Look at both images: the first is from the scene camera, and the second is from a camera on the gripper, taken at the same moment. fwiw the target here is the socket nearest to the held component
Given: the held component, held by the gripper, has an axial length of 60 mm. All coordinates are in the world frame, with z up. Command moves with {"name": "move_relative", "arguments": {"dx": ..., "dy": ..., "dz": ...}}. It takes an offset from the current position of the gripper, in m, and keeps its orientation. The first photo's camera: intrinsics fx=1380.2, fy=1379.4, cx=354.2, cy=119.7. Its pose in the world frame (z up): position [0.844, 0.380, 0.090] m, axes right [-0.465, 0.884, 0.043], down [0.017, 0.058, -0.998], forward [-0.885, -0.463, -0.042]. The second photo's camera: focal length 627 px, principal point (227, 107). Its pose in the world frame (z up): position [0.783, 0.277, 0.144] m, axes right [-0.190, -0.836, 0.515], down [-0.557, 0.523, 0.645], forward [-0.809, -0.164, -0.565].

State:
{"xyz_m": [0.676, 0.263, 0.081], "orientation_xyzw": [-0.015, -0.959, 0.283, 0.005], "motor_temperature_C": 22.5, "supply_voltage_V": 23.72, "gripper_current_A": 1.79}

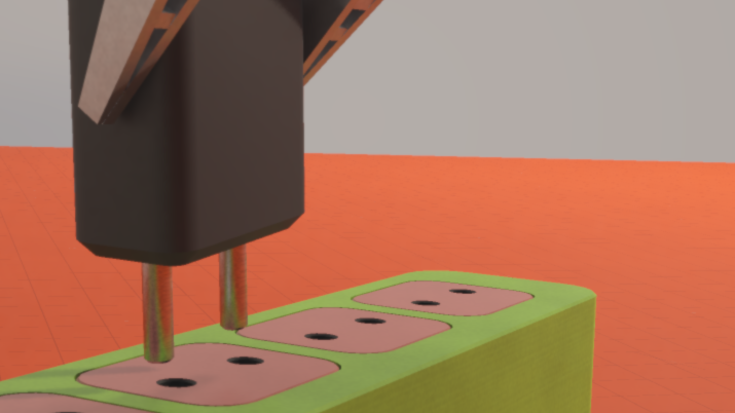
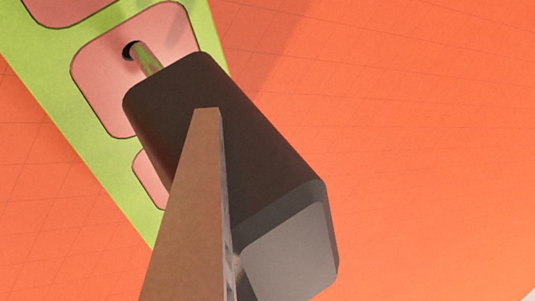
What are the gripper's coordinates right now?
[0.676, 0.263, 0.081]
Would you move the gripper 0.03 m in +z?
{"name": "move_relative", "arguments": {"dx": 0.000, "dy": 0.000, "dz": 0.030}}
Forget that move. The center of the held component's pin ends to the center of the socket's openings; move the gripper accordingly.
{"name": "move_relative", "arguments": {"dx": -0.004, "dy": 0.000, "dz": -0.005}}
